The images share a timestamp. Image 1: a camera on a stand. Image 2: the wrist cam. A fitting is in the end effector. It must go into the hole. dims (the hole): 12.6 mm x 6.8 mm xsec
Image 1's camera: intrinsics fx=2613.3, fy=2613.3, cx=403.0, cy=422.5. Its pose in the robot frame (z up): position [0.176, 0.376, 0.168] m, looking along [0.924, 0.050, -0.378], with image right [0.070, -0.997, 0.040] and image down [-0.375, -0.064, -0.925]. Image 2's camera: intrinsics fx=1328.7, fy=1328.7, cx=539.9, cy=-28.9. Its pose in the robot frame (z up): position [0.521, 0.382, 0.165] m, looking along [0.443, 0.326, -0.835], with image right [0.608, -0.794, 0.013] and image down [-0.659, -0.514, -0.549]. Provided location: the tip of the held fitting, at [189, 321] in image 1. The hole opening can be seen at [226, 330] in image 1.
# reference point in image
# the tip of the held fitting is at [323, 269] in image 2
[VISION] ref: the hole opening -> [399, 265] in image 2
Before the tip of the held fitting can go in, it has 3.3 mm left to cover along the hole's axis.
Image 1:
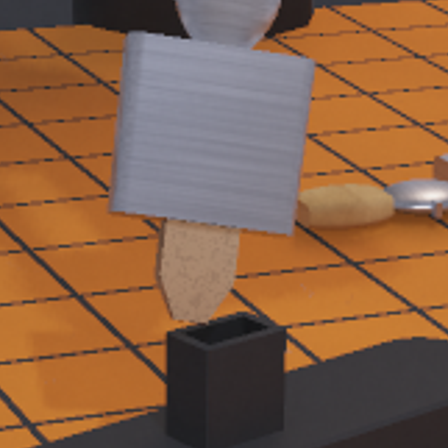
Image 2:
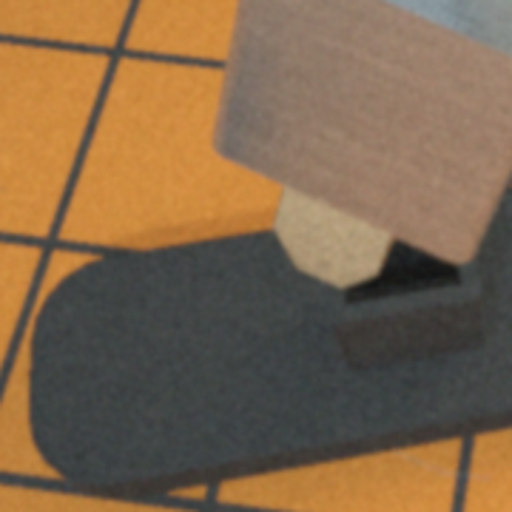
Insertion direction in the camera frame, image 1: [-0.04, 0.92, 0.38]
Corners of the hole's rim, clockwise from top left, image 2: [338, 245], [452, 226], [462, 284], [345, 304]
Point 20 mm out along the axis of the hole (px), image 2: [384, 189]
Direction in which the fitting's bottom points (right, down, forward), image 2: [-0.29, 0.74, 0.61]
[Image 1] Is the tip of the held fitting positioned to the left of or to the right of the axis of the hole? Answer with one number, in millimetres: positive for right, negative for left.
-5.8
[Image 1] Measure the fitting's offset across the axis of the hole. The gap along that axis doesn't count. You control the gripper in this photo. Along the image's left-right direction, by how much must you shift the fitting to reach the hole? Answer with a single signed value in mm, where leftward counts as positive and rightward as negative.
-5.8 mm
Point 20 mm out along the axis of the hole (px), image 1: [228, 207]
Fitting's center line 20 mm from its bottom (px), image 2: [364, 144]
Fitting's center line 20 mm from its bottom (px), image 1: [204, 192]
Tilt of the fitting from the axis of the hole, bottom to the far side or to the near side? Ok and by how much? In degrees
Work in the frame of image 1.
23° to the near side
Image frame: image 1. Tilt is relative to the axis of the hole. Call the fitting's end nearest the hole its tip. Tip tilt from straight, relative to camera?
23° toward the camera.
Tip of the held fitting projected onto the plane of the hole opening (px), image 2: [327, 280]
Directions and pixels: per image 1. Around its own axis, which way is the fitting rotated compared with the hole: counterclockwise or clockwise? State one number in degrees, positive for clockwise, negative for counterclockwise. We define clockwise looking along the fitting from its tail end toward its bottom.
30
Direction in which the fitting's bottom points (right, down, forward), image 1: [-0.11, 0.99, -0.02]
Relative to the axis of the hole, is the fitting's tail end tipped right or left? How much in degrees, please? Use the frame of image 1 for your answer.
6° right
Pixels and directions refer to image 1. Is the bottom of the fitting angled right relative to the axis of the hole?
No
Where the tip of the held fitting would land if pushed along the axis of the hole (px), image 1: [188, 341]
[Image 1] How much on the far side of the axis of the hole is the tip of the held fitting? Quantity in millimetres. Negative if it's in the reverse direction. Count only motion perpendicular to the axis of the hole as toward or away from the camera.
-5.4
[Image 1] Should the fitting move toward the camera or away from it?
away
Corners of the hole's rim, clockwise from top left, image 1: [181, 333], [243, 316], [271, 327], [209, 345]
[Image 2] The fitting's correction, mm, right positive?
7.8 mm
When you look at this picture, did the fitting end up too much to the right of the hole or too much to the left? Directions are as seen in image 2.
left
